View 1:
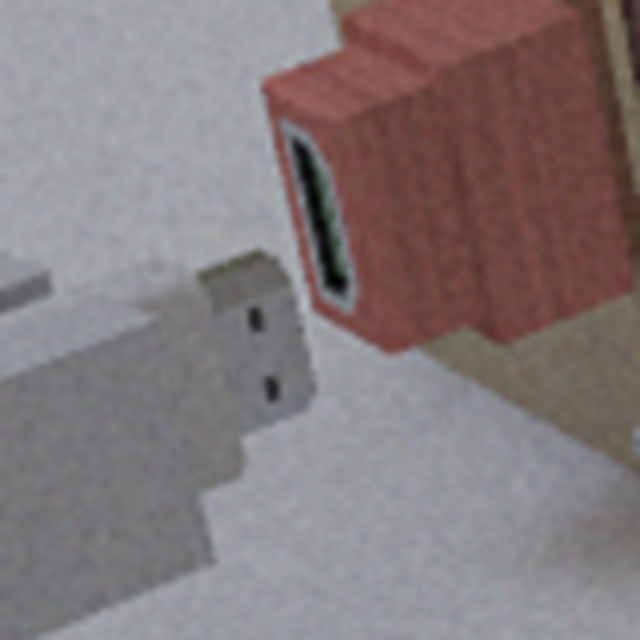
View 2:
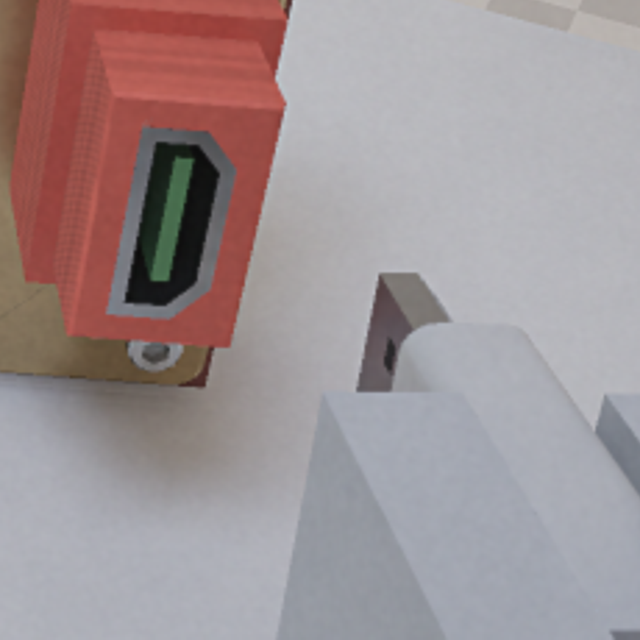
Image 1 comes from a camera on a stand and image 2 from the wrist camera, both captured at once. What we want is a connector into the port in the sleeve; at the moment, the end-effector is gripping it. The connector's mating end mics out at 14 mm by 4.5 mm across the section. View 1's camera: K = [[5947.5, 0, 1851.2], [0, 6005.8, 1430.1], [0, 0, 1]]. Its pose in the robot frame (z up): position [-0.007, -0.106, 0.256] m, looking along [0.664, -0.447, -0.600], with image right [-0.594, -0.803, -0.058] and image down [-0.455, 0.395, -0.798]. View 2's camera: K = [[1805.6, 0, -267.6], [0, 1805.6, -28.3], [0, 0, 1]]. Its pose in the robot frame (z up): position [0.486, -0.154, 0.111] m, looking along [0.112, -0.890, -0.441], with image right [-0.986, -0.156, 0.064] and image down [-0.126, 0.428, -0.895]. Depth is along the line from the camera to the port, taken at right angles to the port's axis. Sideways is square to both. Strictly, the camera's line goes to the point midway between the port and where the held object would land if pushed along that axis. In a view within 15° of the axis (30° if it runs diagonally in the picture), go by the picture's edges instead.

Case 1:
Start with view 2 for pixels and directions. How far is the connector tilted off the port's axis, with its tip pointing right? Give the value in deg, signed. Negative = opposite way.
-4
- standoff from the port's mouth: 11.8 mm
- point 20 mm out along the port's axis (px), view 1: (121, 300)

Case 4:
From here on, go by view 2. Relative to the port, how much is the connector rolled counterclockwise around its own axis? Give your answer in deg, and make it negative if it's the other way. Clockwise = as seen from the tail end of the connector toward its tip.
3
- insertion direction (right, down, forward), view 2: [0.04, -0.44, 0.90]

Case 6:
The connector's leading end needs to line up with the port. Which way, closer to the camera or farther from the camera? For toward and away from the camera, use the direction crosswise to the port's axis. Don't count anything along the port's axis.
closer

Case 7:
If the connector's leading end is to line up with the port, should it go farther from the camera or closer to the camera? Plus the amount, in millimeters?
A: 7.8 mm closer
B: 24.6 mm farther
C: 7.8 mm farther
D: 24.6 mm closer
A
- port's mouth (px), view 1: (322, 220)
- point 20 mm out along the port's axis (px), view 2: (227, 398)
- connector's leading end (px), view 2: (393, 355)
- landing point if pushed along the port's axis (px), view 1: (409, 283)
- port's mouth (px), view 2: (173, 226)
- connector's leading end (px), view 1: (291, 331)
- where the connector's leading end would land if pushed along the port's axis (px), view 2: (349, 257)
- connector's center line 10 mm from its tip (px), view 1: (191, 370)

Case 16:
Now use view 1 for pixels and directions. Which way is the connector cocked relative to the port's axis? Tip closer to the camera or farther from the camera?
farther

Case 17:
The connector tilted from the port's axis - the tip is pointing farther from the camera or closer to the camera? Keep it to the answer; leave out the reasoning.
farther
